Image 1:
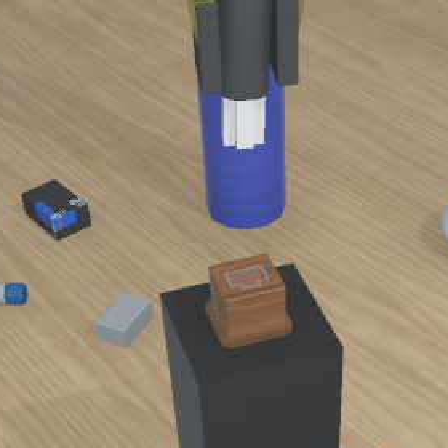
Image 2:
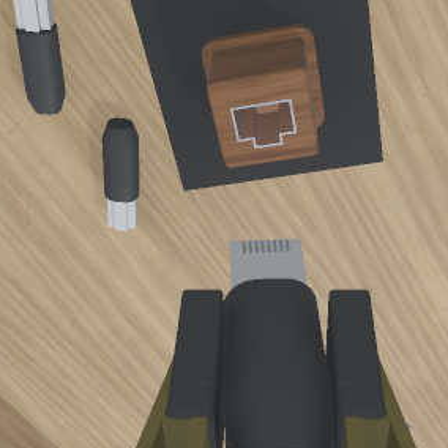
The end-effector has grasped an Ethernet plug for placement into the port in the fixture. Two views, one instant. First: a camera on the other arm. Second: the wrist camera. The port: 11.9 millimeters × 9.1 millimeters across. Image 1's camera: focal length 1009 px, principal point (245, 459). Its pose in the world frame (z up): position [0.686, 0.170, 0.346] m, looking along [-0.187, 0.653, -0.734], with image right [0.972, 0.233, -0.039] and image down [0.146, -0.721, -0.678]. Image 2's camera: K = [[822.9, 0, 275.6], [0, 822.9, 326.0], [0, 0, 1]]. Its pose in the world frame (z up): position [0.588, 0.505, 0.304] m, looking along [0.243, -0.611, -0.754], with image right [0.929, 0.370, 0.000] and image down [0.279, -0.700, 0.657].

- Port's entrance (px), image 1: (246, 276)
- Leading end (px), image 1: (242, 140)
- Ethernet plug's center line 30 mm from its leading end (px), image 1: (243, 37)
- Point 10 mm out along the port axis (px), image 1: (245, 250)
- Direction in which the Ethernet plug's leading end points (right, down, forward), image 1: [-0.01, 0.71, 0.71]
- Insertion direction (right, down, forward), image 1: [0.04, 0.68, 0.73]
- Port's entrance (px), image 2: (263, 120)
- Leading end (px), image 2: (265, 255)
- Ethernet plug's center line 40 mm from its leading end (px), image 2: (280, 432)
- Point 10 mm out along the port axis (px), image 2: (263, 143)
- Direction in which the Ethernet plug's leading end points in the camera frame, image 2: [-0.06, -0.63, 0.77]
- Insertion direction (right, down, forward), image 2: [0.00, -0.66, 0.75]
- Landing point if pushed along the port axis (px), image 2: (267, 118)
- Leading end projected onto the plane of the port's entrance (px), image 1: (248, 275)

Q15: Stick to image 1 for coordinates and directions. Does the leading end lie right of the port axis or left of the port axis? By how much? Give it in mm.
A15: Right, 1 mm

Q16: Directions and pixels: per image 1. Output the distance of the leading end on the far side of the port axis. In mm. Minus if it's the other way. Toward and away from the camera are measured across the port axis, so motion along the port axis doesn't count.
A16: 1

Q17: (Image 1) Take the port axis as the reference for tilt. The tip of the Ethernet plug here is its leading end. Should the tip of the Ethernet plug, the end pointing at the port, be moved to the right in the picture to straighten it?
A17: Yes

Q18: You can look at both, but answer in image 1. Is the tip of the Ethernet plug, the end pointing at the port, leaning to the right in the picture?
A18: No

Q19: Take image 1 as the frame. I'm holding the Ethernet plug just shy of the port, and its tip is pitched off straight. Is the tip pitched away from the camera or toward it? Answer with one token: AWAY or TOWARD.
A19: TOWARD

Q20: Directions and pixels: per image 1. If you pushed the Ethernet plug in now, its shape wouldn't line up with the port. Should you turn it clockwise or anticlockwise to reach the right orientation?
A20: Turn it anticlockwise.

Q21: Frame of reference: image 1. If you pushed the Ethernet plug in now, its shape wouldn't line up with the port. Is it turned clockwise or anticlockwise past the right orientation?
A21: It's turned clockwise past it.
